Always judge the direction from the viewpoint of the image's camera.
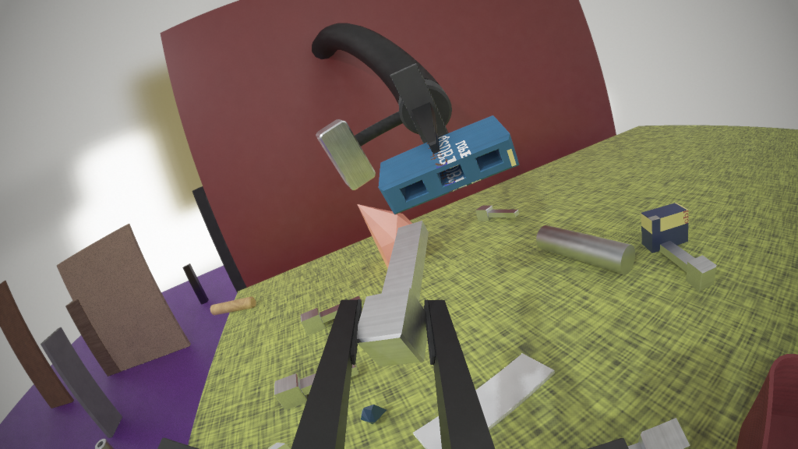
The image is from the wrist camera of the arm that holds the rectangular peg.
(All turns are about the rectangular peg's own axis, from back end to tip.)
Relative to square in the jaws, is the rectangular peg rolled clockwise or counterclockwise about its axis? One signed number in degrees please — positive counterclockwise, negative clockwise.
27.2
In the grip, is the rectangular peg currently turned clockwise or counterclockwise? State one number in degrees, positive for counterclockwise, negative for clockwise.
27.2
